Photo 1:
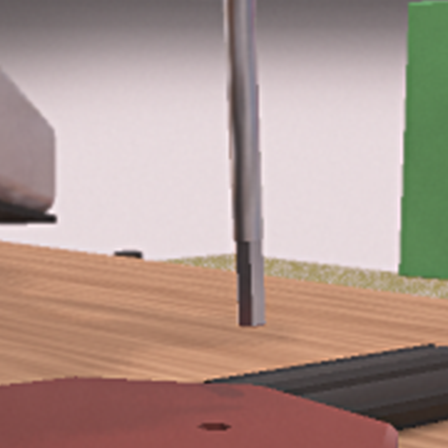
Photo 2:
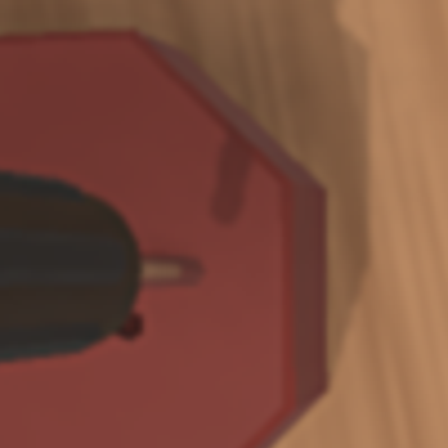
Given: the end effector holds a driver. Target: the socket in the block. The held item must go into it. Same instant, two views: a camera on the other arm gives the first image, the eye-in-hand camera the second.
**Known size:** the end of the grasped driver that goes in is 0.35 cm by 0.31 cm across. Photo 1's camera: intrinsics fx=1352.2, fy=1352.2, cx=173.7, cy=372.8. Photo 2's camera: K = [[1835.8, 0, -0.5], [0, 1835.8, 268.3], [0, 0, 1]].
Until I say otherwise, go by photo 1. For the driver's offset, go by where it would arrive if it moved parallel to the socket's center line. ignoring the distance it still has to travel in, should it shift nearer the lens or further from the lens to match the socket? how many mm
nearer the lens, 10.3 mm

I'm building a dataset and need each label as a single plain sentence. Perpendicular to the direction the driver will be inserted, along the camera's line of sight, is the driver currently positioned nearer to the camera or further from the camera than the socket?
It is positioned further from the camera.

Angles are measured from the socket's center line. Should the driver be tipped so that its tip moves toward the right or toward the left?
Its tip should move toward the left.

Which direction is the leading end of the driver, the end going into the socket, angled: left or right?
right

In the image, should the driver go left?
Yes

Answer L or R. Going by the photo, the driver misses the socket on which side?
R
